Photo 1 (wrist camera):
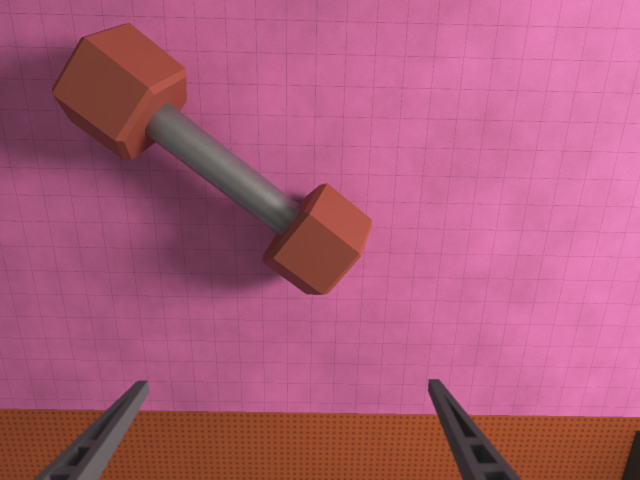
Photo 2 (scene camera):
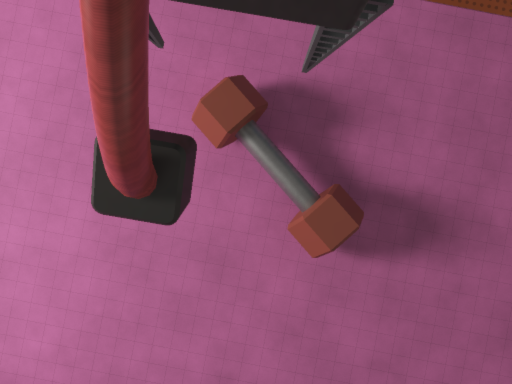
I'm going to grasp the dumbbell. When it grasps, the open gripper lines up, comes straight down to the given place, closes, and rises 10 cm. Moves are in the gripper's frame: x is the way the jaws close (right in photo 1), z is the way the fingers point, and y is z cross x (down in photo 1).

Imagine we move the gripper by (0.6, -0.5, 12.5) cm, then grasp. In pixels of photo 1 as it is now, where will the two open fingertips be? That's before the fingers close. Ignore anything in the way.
(238, 252) and (383, 252)

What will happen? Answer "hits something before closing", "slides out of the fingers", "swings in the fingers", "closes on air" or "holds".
slides out of the fingers

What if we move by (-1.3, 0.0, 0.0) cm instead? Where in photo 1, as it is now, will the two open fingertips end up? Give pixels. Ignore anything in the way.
(108, 386) and (388, 385)

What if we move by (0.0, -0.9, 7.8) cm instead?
(209, 273) and (388, 272)

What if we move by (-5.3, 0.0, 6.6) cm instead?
(96, 300) and (284, 299)

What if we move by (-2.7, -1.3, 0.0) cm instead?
(59, 352) and (348, 350)
